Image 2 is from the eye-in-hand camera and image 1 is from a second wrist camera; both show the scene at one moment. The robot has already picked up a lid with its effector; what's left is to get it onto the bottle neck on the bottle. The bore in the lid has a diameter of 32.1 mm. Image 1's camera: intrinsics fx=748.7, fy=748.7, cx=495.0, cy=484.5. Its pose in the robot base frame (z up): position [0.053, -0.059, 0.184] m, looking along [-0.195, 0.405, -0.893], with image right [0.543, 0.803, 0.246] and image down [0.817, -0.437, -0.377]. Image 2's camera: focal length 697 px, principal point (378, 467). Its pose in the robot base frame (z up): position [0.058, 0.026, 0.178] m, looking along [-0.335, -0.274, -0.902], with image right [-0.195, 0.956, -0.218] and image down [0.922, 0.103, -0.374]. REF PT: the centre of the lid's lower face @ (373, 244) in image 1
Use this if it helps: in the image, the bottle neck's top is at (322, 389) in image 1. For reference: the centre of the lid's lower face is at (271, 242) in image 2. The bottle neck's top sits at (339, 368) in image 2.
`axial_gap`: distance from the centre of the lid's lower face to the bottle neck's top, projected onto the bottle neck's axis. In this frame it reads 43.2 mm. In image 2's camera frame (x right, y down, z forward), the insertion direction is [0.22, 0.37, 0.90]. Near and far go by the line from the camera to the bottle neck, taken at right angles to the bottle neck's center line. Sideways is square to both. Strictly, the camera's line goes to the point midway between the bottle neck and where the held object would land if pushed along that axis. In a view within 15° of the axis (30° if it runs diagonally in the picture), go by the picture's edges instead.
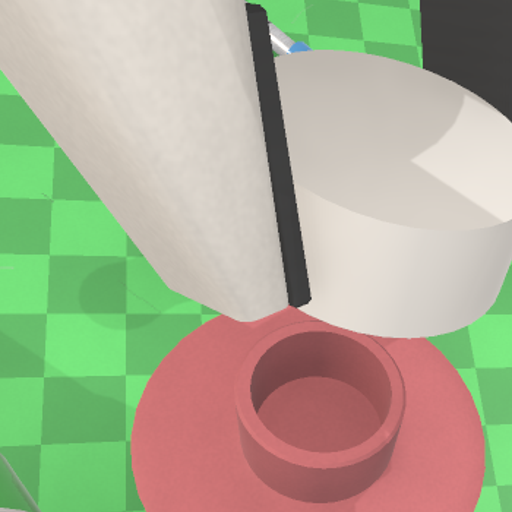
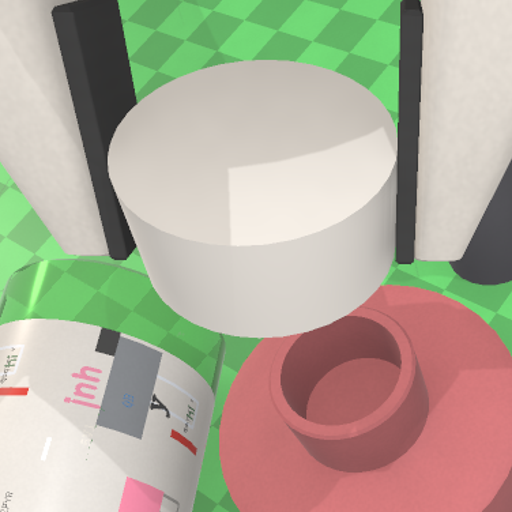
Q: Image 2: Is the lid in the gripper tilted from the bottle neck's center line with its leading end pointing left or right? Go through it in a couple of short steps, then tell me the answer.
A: Leading end at (271, 242)
10 mm back along its center line: (260, 182)
If it were straight, that would be at (243, 190)
The difference has a component of 19.2 px right
At about 7.85 px/mm, that's 19.2 / 7.85 = 2.4 mm
Its upper end leans asin(2.4 / 10) = 14° that way, so its leading end points left
Final answer: Left
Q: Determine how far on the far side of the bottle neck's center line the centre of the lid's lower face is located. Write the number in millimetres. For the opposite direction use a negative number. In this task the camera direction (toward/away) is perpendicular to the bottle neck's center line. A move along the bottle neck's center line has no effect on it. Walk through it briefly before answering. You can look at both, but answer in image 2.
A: Image 2: leading end at (271, 242), bottle neck at (339, 368)
Image 1: leading end at (373, 244), bottle neck at (322, 389)
Let g be the gap along the axis, d the offset away from image 2's camera, and s the offset to the right in image 2
s ≈ -0.2 mm
In image 2 it looks 19.9 mm out along the axis: 0.56 g + 0.83 d = 19.9
In image 1 it looks 5.0 mm across the axis (right is positive): -0.94 d + 0.34 s = 5.0
Solving: g = 43.5 mm, d = -5.4 mm
Final answer: -5.4
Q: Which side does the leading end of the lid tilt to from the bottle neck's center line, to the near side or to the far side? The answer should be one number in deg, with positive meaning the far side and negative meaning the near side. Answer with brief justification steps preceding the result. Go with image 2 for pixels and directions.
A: Leading end at (271, 242)
10 mm back along its center line: (260, 182)
If it were straight, that would be at (243, 190)
The difference has a component of 1.1 px to the far side
At about 5.58 px/mm, that's 1.1 / 5.58 = 0.2 mm
Its upper end leans asin(0.2 / 10) = 1° that way, so its leading end points to the near side
Final answer: -1
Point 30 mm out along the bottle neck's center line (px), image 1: (330, 288)
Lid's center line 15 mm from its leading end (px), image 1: (396, 137)
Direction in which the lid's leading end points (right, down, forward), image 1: [-0.30, 0.58, 0.76]
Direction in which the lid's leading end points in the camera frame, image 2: [0.00, 0.49, 0.87]
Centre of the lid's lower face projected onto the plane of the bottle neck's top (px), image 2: (349, 389)
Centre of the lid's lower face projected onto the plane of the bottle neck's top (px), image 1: (349, 402)
